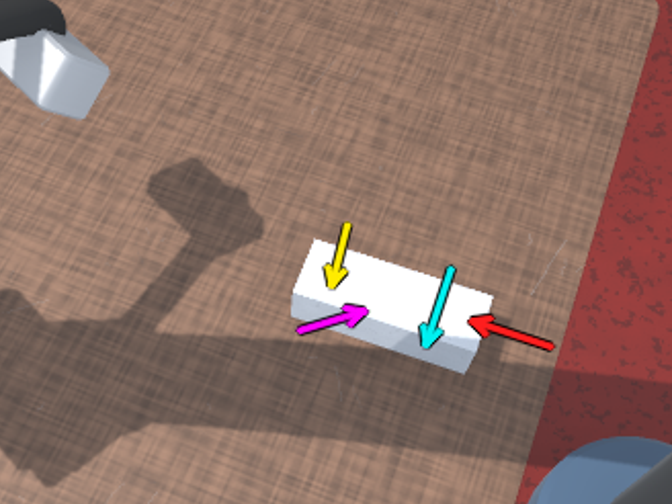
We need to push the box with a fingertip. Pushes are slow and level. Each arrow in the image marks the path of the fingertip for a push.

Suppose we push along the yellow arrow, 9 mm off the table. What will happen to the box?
It slides, and turns counterclockwise by about 25° (seen from above).

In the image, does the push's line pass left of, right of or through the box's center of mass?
Left of it

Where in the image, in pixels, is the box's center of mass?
[389, 306]

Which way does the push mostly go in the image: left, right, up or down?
down

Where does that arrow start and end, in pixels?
From [347, 225] to [331, 285]
